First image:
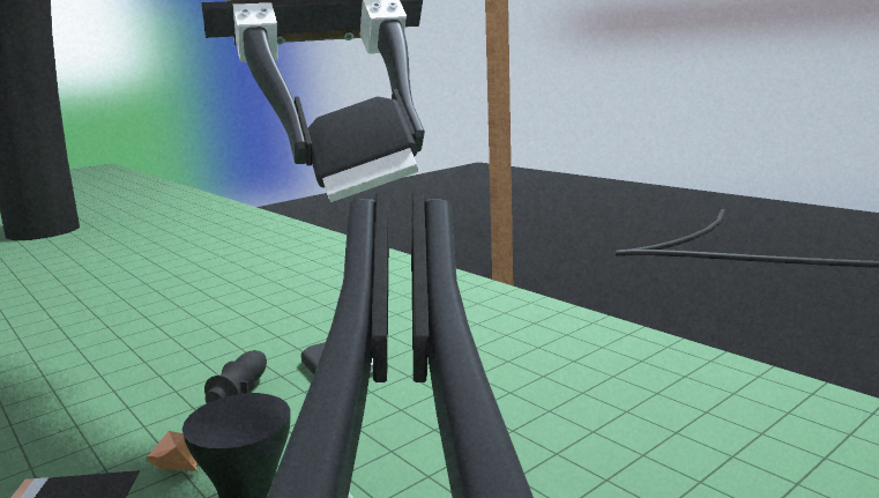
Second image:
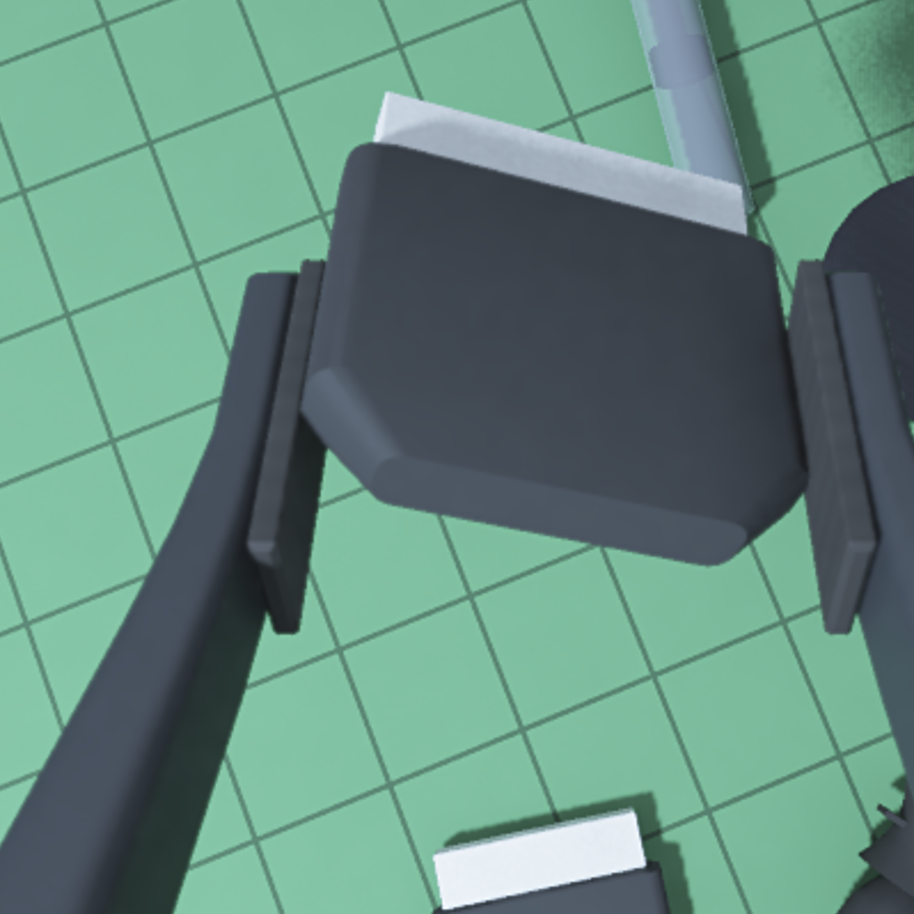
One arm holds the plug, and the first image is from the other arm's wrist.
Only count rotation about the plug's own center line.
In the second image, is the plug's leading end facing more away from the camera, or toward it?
away
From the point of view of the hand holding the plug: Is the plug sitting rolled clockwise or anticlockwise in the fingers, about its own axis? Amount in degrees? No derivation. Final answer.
18.5° clockwise
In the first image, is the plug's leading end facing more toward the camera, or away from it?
toward
